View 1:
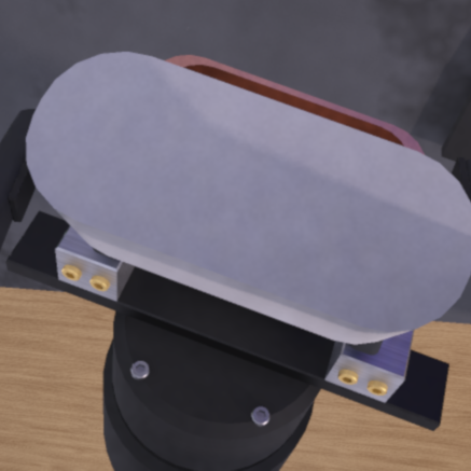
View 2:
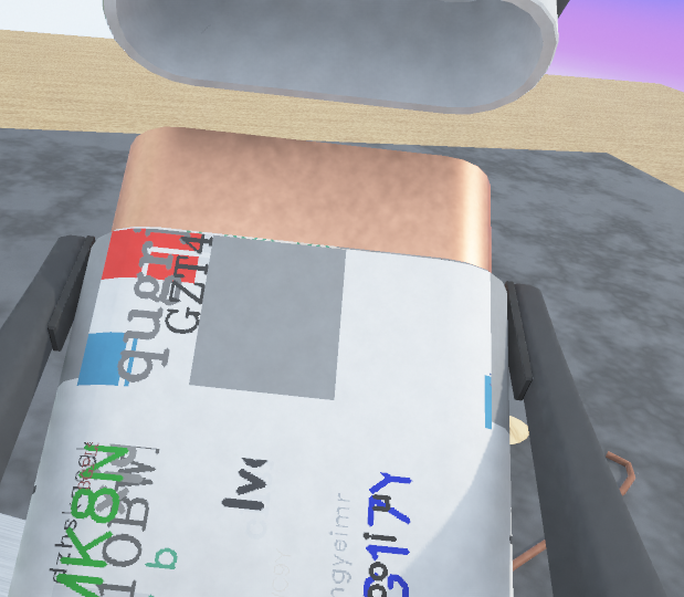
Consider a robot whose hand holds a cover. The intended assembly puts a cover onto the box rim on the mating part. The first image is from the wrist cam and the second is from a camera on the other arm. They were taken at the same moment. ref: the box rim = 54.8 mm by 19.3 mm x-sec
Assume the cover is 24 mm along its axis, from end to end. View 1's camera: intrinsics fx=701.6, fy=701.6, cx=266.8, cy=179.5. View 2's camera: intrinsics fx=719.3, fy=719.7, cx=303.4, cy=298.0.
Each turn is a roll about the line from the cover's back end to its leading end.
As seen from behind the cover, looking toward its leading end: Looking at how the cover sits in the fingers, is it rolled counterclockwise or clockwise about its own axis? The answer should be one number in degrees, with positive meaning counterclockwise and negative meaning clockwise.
-14.0
